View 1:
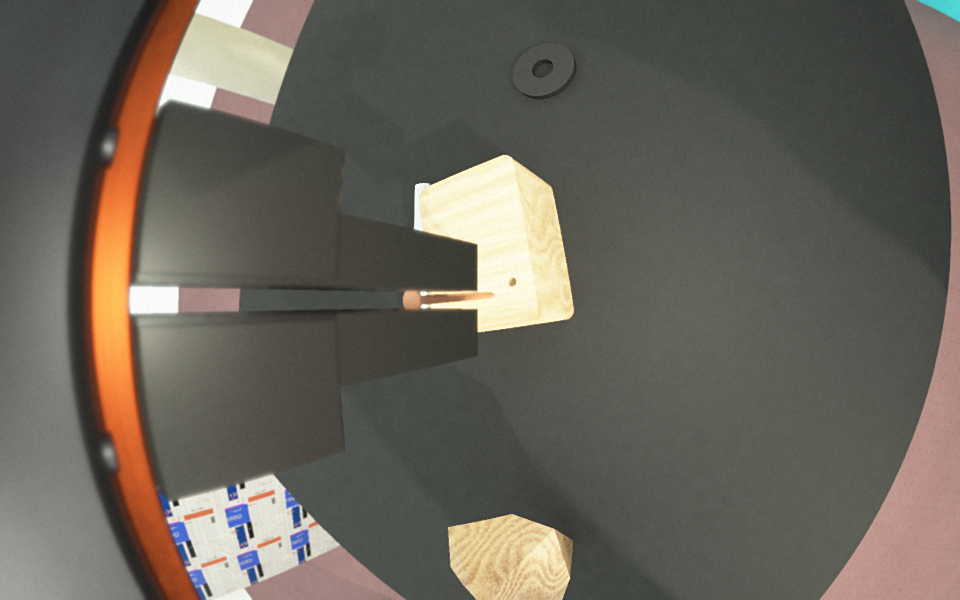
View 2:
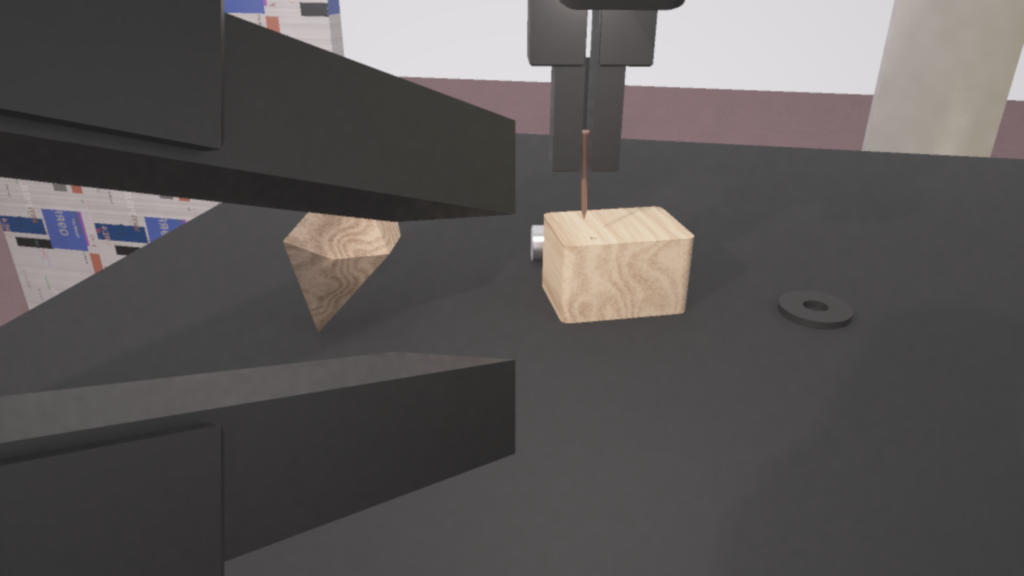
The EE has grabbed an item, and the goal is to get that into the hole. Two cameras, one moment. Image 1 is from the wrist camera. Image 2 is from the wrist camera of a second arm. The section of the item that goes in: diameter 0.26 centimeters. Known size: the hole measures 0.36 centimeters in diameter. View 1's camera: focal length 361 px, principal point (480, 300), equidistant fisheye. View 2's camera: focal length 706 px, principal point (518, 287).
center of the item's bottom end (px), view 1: (495, 294)
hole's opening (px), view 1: (512, 281)
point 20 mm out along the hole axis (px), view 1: (482, 279)
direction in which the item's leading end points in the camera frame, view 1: [0.52, -0.05, 0.85]
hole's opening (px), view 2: (593, 238)
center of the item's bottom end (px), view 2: (584, 219)
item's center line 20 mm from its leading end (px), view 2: (584, 179)
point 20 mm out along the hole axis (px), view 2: (595, 198)
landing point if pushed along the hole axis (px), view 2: (583, 236)
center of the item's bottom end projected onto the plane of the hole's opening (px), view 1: (507, 295)
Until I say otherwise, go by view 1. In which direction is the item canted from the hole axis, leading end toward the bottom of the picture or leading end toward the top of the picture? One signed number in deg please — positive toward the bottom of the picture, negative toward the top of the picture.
-3
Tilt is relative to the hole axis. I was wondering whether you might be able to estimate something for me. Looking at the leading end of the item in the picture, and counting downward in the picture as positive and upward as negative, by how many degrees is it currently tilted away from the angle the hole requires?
-3°
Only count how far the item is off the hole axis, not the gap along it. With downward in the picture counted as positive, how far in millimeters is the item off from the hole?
+4.9 mm
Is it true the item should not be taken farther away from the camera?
Yes
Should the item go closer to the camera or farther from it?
Closer
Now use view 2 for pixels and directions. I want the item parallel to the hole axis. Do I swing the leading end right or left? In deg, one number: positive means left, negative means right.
3
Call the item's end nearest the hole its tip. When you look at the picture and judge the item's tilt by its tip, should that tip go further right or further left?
The tip should go further left.
